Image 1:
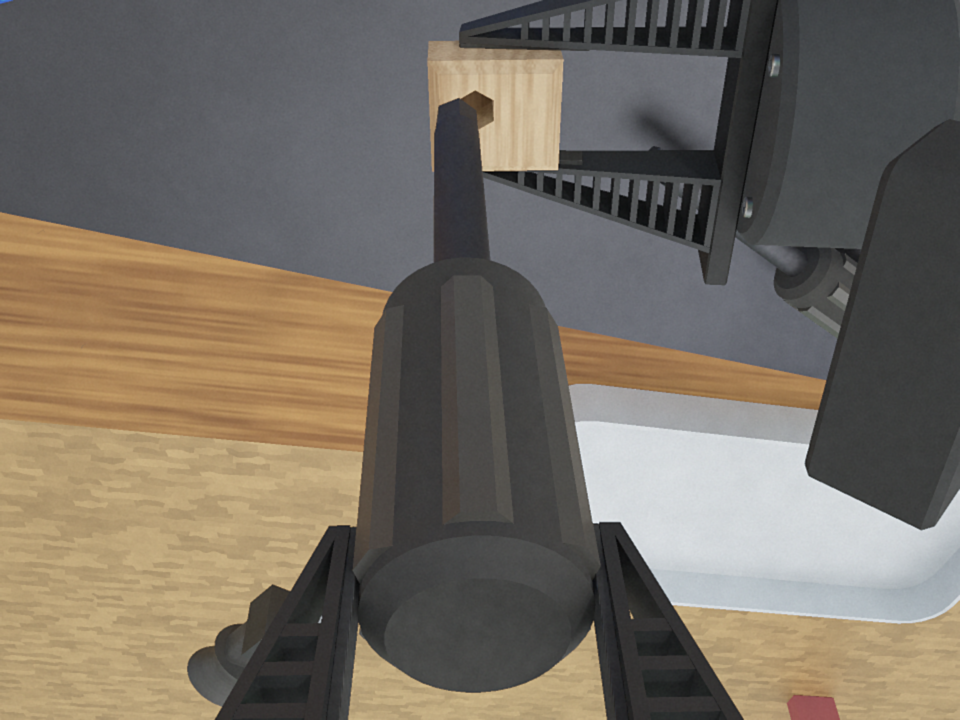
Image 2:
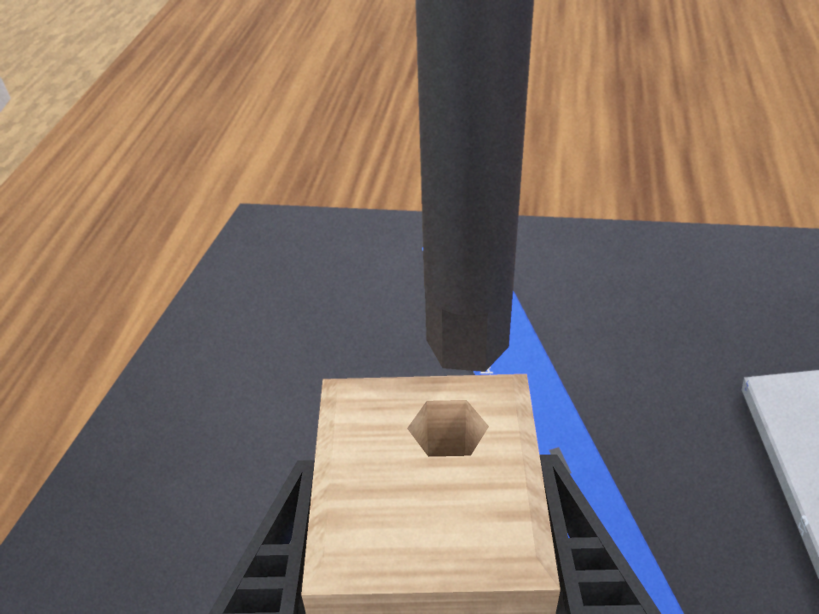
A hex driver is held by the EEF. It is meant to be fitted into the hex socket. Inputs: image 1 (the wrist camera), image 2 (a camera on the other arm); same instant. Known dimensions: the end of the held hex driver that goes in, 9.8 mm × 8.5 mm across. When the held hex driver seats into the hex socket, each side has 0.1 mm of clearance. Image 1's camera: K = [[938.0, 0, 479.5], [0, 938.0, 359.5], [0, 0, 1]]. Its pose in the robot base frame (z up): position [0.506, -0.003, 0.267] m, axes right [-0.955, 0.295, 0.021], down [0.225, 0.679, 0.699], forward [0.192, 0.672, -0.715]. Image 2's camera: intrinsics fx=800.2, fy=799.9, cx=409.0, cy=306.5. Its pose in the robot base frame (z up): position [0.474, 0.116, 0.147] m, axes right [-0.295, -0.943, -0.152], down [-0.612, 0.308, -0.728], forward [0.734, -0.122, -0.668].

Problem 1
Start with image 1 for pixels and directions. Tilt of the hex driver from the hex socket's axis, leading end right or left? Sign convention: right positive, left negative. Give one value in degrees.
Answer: -1

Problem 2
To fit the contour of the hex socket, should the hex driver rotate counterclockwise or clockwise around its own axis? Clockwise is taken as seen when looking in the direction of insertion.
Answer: Counterclockwise

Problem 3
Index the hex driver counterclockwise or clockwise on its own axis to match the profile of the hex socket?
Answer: Counterclockwise

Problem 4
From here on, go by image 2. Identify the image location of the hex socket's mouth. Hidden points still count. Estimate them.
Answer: x=447, y=427

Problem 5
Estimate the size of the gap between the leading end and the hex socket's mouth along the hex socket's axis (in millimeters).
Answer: 9

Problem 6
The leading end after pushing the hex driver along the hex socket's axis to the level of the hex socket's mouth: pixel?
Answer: x=466, y=398

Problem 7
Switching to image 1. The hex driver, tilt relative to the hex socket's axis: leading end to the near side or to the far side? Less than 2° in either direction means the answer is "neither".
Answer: neither

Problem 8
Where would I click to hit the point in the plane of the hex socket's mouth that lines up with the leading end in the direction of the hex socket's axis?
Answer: x=455, y=101

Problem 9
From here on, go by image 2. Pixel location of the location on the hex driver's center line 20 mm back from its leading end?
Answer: x=470, y=211

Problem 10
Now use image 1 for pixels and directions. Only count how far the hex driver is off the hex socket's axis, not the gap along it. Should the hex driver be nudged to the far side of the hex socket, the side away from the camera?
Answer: Yes

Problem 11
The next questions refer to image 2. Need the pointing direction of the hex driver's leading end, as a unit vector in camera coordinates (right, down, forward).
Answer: [0.04, 0.73, 0.69]

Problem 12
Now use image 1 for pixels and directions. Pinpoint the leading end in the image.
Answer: x=455, y=117

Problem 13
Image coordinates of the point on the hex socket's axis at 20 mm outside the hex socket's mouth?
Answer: x=477, y=147

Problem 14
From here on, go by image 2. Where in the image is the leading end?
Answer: x=467, y=346

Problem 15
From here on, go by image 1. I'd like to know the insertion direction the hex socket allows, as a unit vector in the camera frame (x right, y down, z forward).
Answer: [-0.02, -0.61, 0.79]

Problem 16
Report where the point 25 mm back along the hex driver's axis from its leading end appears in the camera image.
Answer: x=458, y=167

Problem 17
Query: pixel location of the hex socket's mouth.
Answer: x=475, y=111

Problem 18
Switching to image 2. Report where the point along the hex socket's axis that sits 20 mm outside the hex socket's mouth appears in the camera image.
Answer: x=448, y=307

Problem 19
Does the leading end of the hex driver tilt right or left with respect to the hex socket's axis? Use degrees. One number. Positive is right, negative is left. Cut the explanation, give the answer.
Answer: 0
